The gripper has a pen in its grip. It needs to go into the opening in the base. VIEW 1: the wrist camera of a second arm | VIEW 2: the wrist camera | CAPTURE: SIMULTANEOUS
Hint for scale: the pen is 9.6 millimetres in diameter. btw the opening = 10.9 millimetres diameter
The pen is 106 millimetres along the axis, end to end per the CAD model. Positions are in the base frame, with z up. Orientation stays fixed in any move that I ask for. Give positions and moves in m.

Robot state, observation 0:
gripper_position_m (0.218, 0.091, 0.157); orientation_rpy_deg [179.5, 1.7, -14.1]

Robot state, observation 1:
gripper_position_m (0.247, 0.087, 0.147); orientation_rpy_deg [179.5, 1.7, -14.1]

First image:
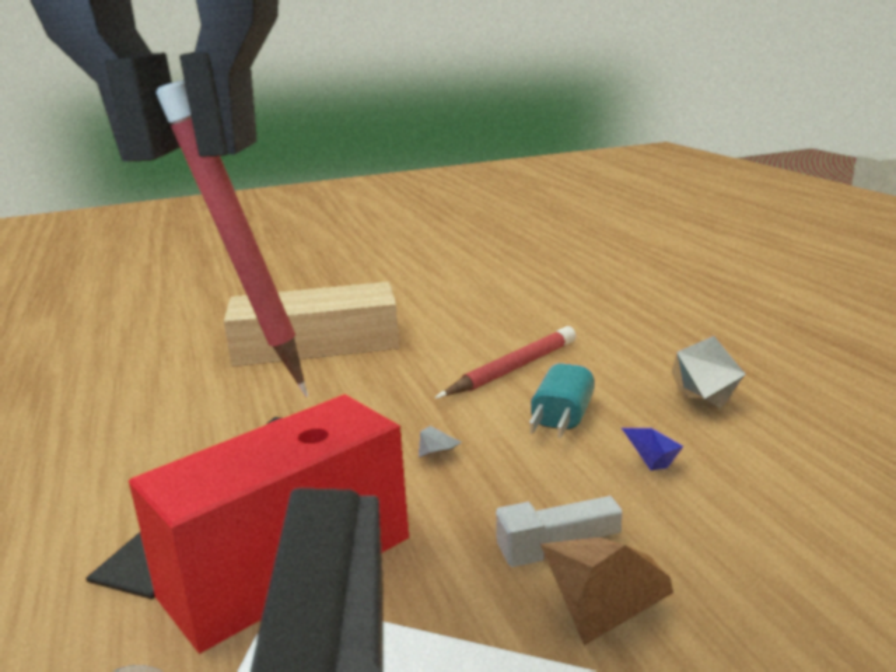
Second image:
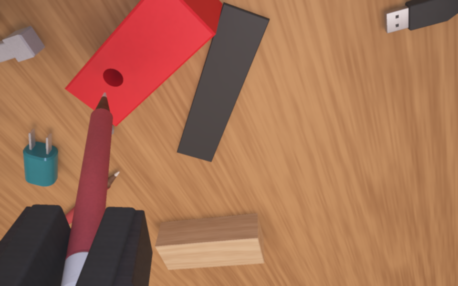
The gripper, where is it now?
(0.247, 0.087, 0.147)

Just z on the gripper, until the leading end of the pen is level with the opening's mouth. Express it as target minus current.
(0.000, 0.000, -0.015)

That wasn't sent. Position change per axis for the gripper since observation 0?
(0.029, -0.004, -0.010)

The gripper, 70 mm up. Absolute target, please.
(0.247, 0.087, 0.217)
